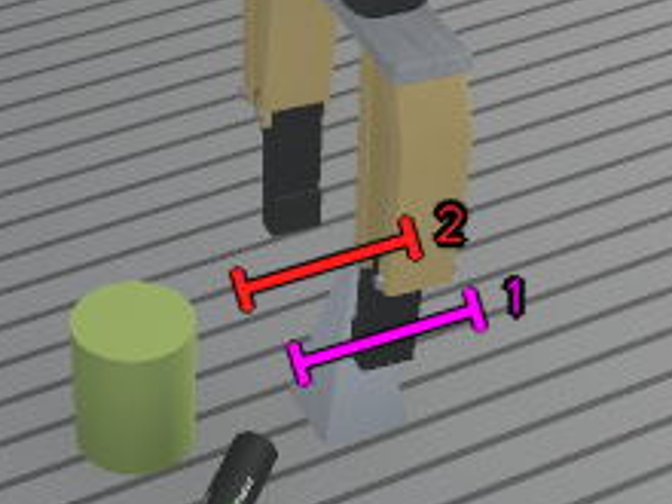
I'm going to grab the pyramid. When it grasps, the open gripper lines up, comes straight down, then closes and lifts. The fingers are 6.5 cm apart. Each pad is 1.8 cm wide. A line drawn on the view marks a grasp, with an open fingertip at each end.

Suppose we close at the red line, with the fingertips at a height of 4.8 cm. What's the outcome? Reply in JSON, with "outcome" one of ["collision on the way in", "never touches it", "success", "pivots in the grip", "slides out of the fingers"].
{"outcome": "never touches it"}
